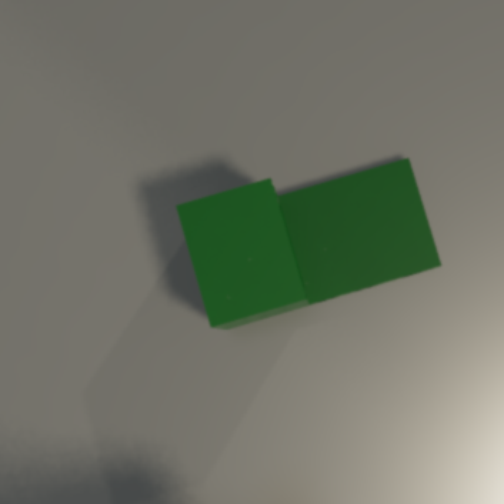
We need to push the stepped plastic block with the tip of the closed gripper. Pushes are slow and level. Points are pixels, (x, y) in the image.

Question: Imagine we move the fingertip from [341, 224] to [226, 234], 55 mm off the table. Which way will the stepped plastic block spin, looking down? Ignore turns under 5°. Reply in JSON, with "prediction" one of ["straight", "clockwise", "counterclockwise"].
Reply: {"prediction": "counterclockwise"}
